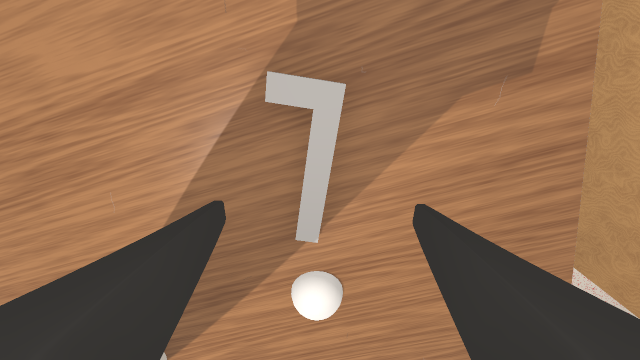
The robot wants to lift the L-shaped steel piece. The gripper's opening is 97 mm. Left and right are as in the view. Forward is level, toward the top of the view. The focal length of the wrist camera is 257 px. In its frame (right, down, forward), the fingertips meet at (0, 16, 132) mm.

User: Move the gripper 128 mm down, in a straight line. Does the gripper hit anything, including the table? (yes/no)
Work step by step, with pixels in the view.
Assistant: Path of the gripper's tip: (319, 212) to (320, 145)
Height above the table: 114 mm to -14 mm
After 115 mm, a finger hits the table at (372, 155).
Answer: yes
